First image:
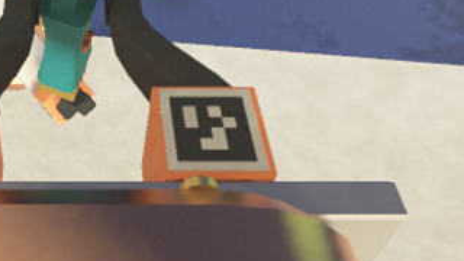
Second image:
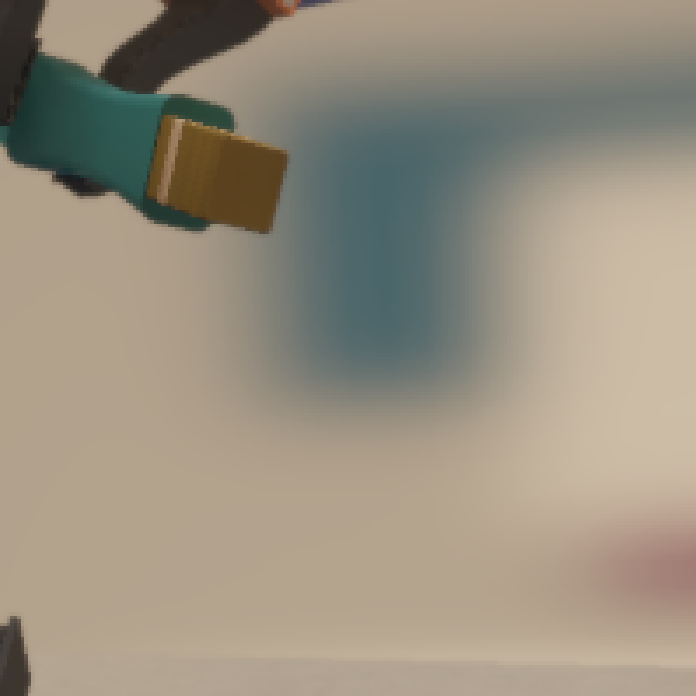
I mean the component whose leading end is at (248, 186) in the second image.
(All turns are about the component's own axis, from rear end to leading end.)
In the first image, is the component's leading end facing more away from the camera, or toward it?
away

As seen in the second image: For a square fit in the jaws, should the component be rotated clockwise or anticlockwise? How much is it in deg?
21 degrees clockwise

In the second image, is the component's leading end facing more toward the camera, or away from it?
toward
